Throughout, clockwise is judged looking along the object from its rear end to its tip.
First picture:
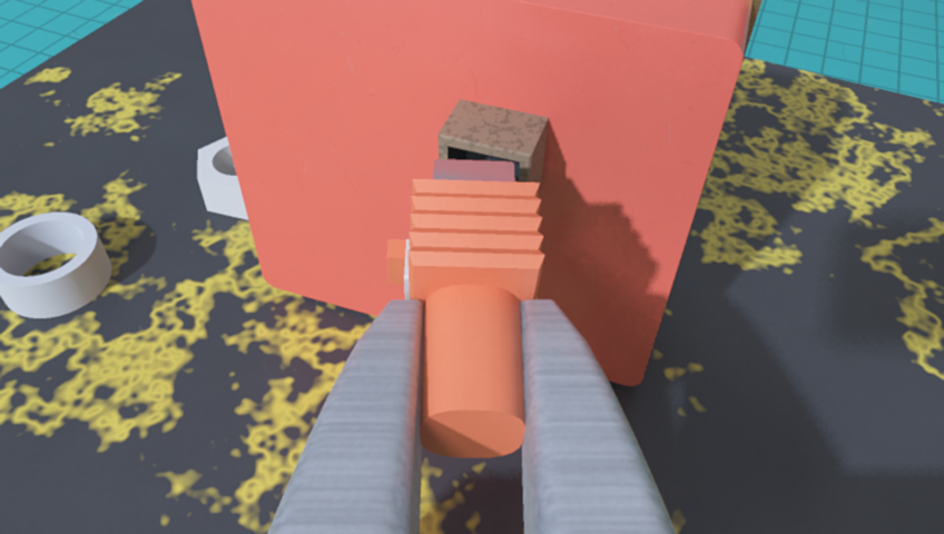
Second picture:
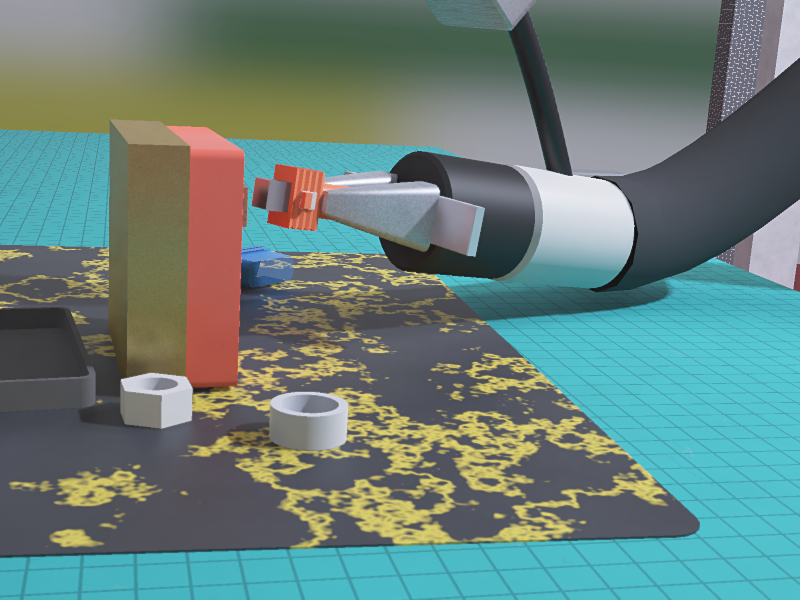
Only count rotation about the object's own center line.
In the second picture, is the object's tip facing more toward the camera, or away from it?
toward
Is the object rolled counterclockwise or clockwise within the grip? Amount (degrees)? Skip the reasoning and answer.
clockwise, 2.7 degrees
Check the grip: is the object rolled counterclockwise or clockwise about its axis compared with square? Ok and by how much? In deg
clockwise, 2.7 degrees
